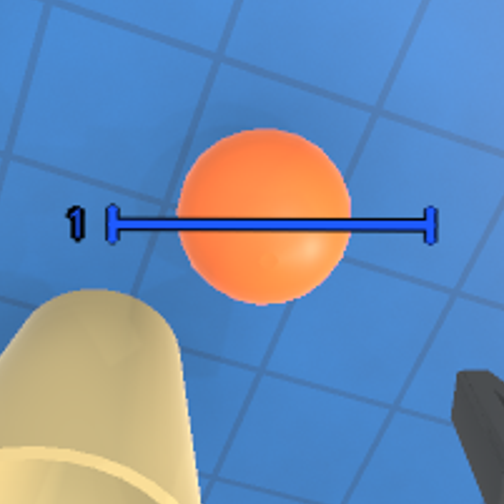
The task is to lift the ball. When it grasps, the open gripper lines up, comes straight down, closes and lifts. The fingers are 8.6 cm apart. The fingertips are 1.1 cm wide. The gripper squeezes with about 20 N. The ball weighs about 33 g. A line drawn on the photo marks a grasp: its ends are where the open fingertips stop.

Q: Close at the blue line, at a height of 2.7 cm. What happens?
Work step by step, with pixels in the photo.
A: Open fingertips: [112, 224] and [430, 225]
Way in: clear.
The fingers overlap it by 2.0 cm from their tips.
Width at the pads: 4.5 cm
Once gripped, the pads press on it about 10° from head-on.
Weight: about 33 g
Center of mass: [264, 214], 0.1 cm horizontally from the middle of where it's gripped
The pads can hold that.
Answer: It's held firmly, and lifts cleanly.
